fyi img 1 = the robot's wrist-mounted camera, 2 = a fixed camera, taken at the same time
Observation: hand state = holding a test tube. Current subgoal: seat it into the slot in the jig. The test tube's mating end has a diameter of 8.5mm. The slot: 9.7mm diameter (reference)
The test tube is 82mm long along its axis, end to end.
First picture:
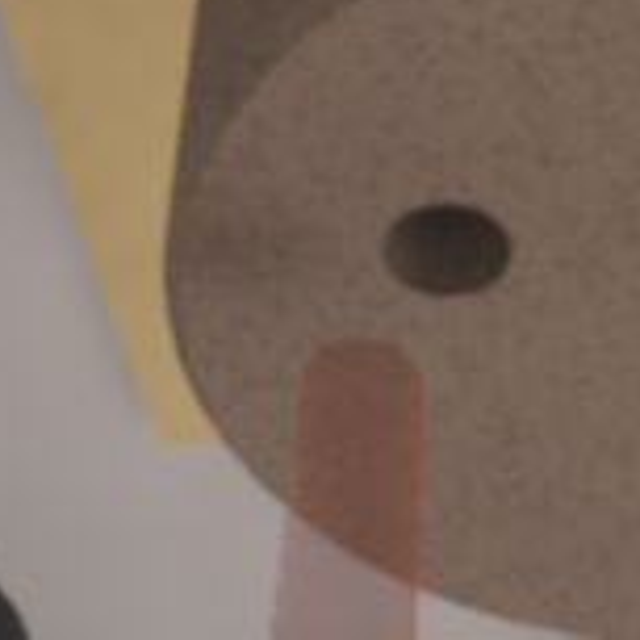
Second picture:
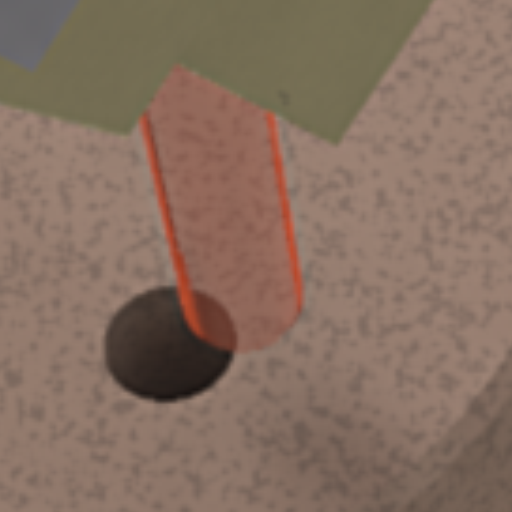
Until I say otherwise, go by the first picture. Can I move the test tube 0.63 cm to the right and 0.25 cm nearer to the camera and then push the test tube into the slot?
No. Tilt the test tube's rear end 4° to the right and 2° further from the camera, pivoting on its leading end. Then make that move, and push it straight in.
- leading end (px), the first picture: [364, 376]
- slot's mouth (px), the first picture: [446, 251]
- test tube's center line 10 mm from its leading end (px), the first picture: [353, 508]
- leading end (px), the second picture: [243, 301]
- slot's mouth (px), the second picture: [169, 343]
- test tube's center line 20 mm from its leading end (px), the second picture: [216, 161]
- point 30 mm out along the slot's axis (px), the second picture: [104, 106]
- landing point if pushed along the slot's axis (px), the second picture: [258, 364]
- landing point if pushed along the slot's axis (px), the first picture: [363, 275]
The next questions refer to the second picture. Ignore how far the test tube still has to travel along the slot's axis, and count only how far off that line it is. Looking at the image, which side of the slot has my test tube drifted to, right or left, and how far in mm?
Right, 5.8 mm
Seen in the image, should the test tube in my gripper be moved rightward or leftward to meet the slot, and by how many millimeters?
Leftward, 5.8 mm
